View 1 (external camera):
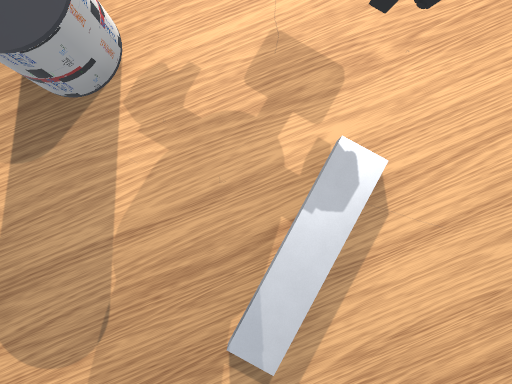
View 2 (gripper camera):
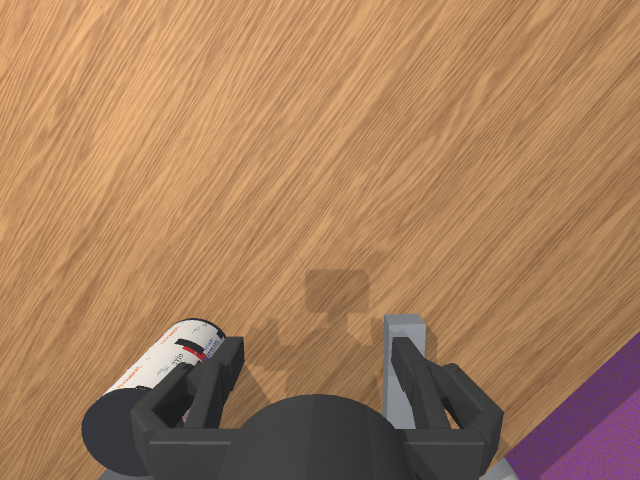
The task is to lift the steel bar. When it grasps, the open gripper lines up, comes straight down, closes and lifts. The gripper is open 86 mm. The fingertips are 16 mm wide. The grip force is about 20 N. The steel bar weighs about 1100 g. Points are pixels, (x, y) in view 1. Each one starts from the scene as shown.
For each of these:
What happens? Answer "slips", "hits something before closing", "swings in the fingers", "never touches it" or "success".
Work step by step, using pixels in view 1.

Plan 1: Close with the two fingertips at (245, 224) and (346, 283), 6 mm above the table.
Way in: clear.
The fingers overlap it by 16 mm from their tips.
Width at the pads: 37 mm
Once gripped, the pads press on it head-on.
Weight: about 1100 g
Center of mass: (306, 253), 4 mm horizontally from the middle of where it's gripped
The pads can hold that.
Answer: success

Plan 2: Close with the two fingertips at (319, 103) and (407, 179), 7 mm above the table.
Way in: clear.
The fingers overlap it by 16 mm from their tips.
They meet a corner or a slope.
That's too steep for friction to hold.
Answer: slips

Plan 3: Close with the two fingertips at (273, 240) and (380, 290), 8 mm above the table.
Way in: clear.
The fingers overlap it by 15 mm from their tips.
Width at the pads: 37 mm
Once gripped, the pads press on it head-on.
Weight: about 1100 g
Center of mass: (306, 253), 2 mm horizontally from the middle of where it's gripped
The pads can hold that.
Answer: success

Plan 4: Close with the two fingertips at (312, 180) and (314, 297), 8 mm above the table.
Way in: a finger hits the steel bar at (313, 301).
Answer: hits something before closing

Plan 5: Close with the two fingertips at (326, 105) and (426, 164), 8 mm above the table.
Way in: clear.
Between the pads: nothing. They close 7 mm to the side of it.
Answer: never touches it

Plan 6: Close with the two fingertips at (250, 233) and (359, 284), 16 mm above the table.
Way in: clear.
The fingers overlap it by 7 mm from their tips.
Width at the pads: 38 mm
Once gripped, the pads press on it head-on.
Weight: about 1100 g
Center of mass: (306, 253), 4 mm horizontally from the middle of where it's gripped
The pads can hold that.
Answer: success
